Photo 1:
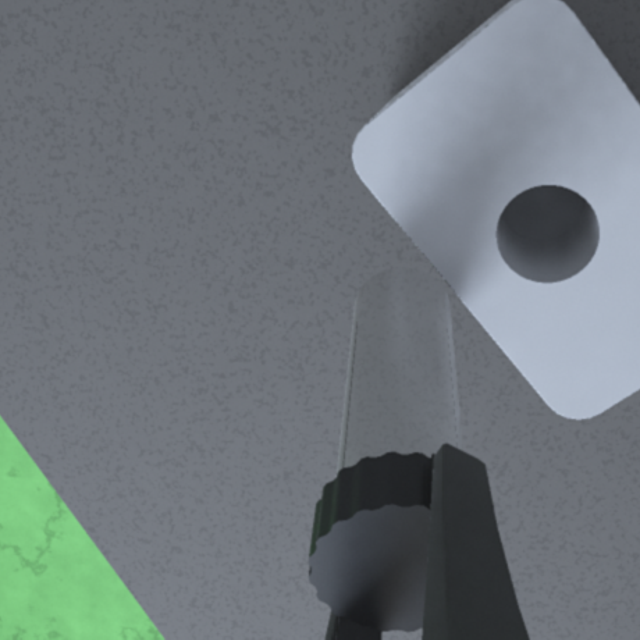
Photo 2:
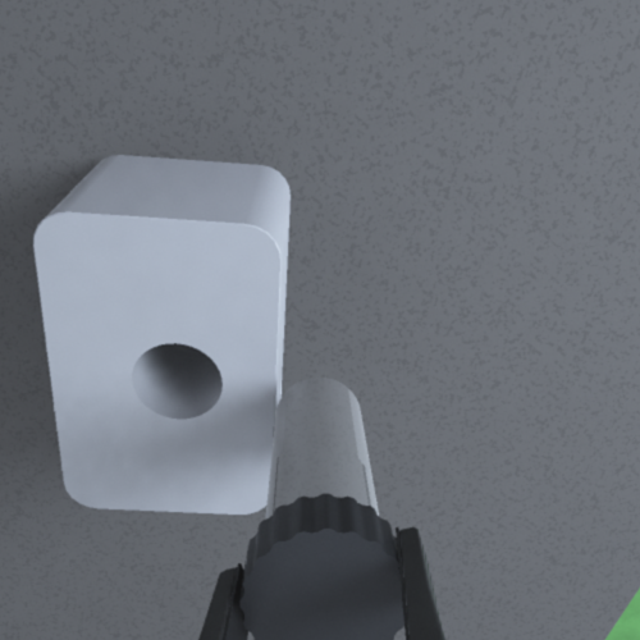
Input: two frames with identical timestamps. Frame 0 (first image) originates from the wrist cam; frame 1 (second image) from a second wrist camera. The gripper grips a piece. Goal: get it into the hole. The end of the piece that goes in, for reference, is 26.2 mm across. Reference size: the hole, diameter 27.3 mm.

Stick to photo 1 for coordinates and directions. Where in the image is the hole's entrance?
[547, 234]
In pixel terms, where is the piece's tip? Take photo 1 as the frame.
[402, 307]
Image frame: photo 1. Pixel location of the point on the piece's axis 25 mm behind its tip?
[402, 360]
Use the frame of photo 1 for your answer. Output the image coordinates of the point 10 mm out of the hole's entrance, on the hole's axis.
[549, 246]
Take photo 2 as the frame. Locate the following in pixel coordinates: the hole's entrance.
[177, 382]
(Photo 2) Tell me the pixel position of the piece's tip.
[318, 415]
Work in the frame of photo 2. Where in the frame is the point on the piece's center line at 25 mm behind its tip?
[319, 452]
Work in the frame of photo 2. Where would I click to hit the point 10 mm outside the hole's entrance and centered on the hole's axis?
[171, 400]
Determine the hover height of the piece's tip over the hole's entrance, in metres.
0.0025
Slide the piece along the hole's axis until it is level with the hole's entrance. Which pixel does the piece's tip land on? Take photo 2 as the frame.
[318, 411]
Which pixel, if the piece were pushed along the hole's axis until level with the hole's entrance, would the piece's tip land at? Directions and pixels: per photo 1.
[403, 303]
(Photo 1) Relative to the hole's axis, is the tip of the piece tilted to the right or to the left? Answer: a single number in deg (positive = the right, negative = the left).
-7.6
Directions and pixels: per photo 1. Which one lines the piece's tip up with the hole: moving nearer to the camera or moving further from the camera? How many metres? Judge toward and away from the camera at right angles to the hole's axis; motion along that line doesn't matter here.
0.0246 m nearer
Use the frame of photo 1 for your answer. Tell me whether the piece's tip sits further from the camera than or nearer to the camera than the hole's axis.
Further
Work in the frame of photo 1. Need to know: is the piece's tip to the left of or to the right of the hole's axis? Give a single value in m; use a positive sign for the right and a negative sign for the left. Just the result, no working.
-0.0366
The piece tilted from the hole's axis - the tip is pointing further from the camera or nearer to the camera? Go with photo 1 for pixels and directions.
Nearer
